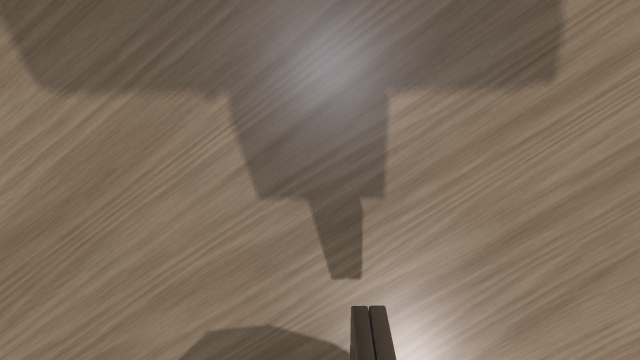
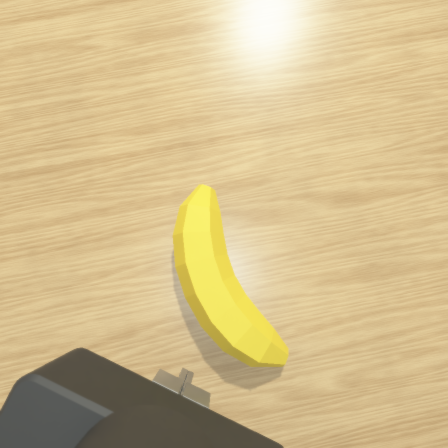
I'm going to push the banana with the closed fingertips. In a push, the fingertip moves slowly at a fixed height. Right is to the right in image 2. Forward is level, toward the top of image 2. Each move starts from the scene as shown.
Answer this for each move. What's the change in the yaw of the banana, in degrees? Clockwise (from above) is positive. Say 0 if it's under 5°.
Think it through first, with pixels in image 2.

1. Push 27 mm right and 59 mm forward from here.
Center of mass: (218, 282)
Path: (181, 385) to (226, 286)
Looking along the push, its line passes 6 mm right of the center of mass.
Pushing on the right turns it counterclockwise.
Answer: -17

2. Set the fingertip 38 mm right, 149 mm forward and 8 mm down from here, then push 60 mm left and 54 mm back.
Center of mass: (218, 282)
Path: (241, 152) to (152, 229)
Looking along the push, its line passes 55 mm right of the center of mass.
Pushing on the right turns it counterclockwise.
Answer: -35
